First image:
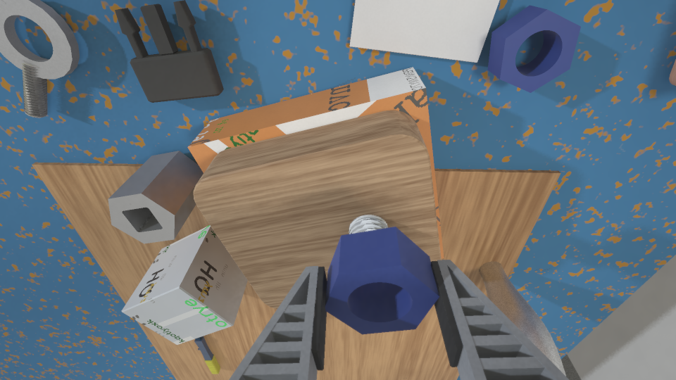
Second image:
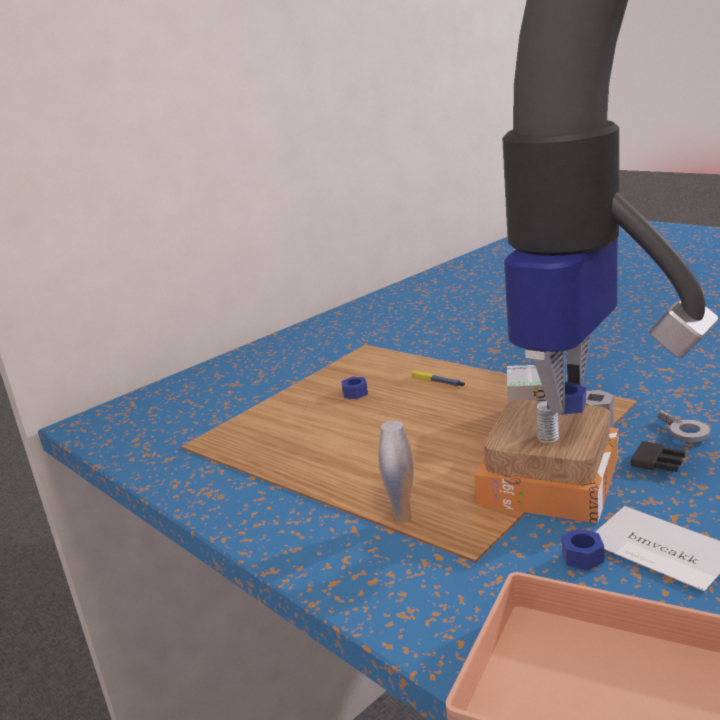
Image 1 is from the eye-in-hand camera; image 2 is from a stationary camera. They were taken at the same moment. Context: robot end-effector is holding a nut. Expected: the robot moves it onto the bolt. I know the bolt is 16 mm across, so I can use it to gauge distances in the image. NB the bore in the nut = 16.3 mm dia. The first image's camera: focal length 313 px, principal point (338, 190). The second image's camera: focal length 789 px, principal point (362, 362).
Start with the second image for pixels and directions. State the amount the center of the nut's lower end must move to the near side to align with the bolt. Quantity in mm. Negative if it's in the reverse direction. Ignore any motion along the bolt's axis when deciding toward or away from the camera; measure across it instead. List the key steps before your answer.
The second image: leading end at (566, 406), bolt at (547, 405)
The first image: leading end at (377, 262), bolt at (373, 288)
Let g be the gap along the axis, d the offset away from the second image's camera, and s the offset to the right in the second image
s ≈ 13.7 mm
In the second image it looks -0.9 mm out along the axis: 0.89 g + 0.45 d - 0.01 s = -0.9
In the first image it looks 1.7 mm across the axis (right is positive): -0.93 d - 0.36 s = 1.7
Solving: g = 2.7 mm, d = -7.1 mm
Answer: -7.1

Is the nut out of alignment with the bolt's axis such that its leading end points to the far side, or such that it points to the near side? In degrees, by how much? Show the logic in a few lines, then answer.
If it were straight, the nut would be seen about 63° from end-on
It's seen about 64° from end-on
Its back end leans 64 - 63 = 1° to the far side, so its leading end points to the near side
Answer: 1° to the near side
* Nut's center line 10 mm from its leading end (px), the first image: (378, 291)
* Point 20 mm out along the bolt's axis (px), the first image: (377, 349)
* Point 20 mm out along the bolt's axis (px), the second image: (546, 381)
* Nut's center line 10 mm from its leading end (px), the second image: (566, 394)
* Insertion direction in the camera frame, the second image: [0.11, 0.91, 0.39]
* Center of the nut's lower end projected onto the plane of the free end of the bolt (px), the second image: (566, 409)
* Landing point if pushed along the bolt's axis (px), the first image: (376, 255)

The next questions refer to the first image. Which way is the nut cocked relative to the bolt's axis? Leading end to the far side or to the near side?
Far side

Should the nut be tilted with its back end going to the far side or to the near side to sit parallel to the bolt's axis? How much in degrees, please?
2° to the far side

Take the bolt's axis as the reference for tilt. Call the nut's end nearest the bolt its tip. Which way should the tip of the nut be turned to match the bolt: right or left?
Left
